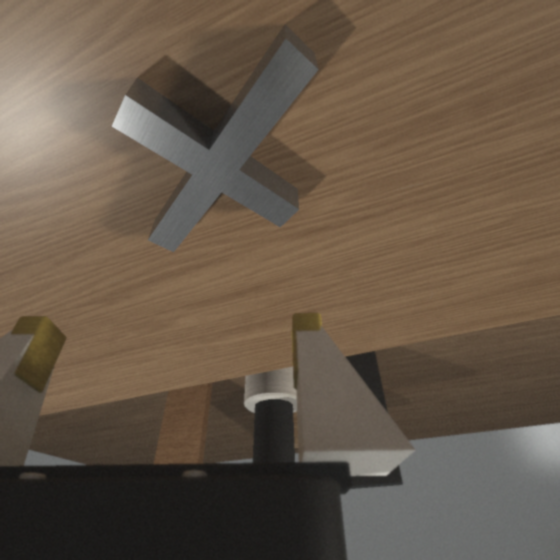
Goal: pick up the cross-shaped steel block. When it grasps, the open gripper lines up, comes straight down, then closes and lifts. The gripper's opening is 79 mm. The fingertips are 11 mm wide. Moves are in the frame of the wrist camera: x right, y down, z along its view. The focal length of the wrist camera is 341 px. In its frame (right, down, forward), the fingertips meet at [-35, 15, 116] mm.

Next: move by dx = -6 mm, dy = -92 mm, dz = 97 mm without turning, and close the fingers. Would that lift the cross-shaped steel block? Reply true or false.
true

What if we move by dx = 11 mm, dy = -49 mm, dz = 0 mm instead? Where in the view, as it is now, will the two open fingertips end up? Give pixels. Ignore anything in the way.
[92, 183] and [325, 181]
